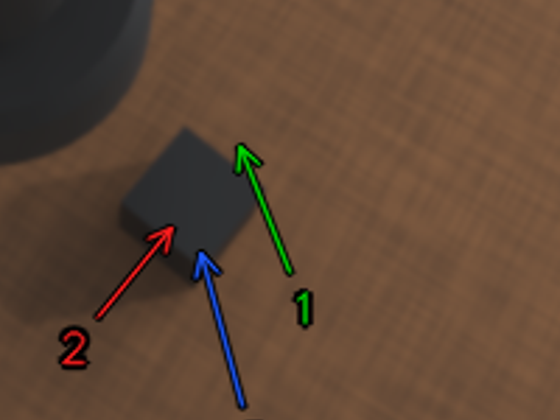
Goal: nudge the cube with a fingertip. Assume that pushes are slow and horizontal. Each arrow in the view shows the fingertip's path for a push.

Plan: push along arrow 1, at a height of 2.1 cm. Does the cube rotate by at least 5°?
Yes.

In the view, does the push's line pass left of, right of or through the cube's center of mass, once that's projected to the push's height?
Right of it

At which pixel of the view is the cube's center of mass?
(189, 208)

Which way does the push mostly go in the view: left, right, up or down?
up

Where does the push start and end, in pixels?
From (290, 272) to (240, 147)
